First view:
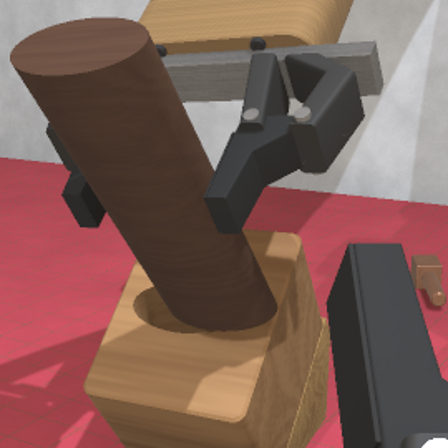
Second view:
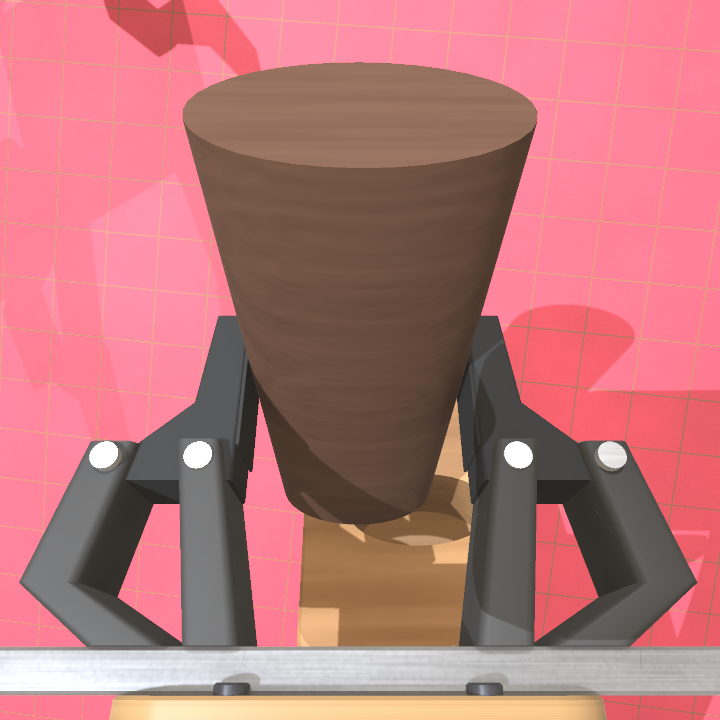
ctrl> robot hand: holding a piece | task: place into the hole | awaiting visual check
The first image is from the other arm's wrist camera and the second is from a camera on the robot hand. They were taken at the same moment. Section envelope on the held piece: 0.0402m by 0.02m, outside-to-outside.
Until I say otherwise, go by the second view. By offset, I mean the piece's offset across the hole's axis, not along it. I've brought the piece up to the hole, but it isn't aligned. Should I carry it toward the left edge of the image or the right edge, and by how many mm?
The right edge, 17 mm
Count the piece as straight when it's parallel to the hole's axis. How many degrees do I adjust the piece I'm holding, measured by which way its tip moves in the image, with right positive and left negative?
5°
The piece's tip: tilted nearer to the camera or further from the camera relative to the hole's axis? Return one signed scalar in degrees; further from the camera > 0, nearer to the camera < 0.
0
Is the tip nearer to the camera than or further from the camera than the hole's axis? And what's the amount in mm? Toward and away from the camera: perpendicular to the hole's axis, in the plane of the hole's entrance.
further, 4 mm
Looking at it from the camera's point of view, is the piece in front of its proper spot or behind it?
behind
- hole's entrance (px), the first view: (185, 307)
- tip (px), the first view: (221, 306)
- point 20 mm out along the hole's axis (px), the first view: (170, 275)
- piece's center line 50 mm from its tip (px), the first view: (170, 214)
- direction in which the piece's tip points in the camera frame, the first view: [0.38, 0.54, 0.75]
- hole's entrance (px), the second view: (419, 508)
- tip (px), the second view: (357, 489)
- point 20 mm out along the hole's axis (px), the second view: (419, 483)
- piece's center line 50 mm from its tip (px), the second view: (357, 400)
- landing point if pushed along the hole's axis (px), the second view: (359, 500)
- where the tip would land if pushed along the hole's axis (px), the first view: (227, 320)
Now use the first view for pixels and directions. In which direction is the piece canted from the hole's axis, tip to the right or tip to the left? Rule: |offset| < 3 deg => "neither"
right
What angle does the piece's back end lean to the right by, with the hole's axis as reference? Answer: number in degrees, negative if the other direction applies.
-4
